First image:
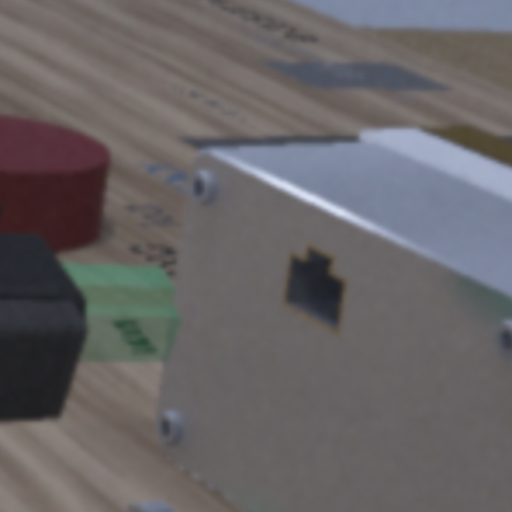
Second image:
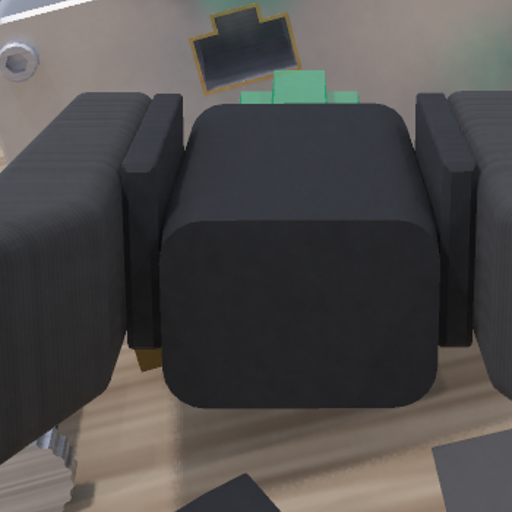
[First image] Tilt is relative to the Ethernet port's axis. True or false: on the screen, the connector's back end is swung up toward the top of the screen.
True

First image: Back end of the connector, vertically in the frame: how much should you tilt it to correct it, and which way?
6°, down

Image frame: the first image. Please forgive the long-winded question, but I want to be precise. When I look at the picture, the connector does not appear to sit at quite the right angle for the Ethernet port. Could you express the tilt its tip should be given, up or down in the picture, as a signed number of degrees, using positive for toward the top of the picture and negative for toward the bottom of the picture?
+6°

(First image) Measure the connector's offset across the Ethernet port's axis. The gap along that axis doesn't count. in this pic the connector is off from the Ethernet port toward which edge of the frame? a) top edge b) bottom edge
b

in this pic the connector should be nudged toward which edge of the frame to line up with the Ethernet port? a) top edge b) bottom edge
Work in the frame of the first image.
a

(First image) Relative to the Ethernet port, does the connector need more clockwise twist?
No.

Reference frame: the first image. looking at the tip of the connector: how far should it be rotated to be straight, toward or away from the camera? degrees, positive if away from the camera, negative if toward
+4°

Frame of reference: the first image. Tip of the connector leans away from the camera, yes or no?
No

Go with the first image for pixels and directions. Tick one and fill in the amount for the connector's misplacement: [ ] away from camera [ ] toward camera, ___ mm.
Toward camera, 3.4 mm
